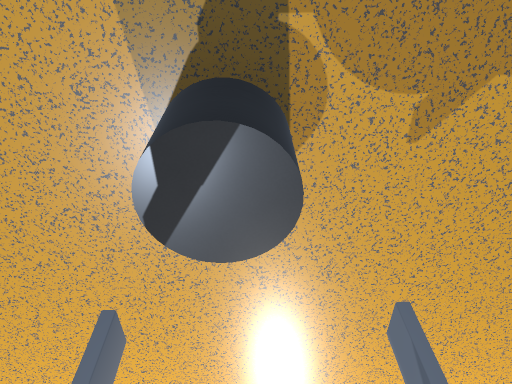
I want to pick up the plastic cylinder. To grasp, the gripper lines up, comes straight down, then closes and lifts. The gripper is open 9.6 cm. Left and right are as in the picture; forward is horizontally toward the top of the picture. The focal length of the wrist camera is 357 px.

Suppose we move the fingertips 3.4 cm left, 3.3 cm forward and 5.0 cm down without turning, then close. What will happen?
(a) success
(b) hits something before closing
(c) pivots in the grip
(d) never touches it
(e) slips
b

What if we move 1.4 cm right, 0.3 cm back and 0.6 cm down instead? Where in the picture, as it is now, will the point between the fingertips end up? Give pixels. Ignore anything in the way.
[294, 313]

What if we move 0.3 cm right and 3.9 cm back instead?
[263, 382]
